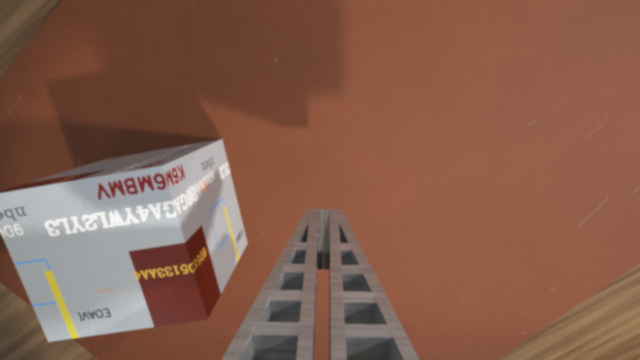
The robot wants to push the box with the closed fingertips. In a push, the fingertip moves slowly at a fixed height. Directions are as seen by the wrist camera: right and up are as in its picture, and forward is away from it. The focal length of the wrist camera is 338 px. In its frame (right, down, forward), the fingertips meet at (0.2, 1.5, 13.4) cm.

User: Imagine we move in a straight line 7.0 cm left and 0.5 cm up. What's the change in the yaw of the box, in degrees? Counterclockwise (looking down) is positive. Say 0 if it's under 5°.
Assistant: 15

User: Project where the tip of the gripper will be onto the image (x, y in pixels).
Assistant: (146, 206)

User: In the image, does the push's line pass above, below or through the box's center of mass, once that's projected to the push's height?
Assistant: Above it

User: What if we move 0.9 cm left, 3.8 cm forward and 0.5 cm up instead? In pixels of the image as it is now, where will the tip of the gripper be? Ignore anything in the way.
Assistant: (304, 199)
